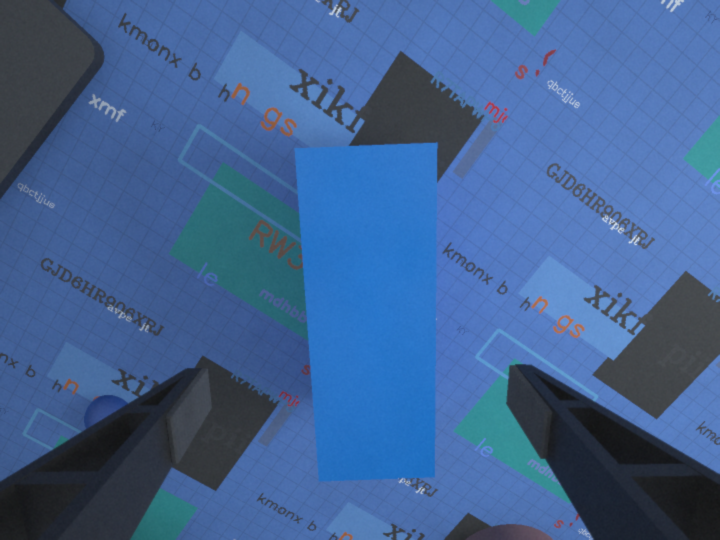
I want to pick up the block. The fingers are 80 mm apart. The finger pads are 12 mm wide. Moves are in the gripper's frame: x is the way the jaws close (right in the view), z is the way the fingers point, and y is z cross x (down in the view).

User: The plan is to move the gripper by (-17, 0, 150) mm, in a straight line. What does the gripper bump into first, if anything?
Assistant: The block

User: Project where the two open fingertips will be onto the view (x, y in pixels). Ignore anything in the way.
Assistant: (265, 262) and (395, 261)

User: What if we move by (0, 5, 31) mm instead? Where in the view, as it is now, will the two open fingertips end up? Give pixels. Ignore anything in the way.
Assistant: (242, 354) and (474, 351)

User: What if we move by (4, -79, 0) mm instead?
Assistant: (193, 65) and (552, 63)
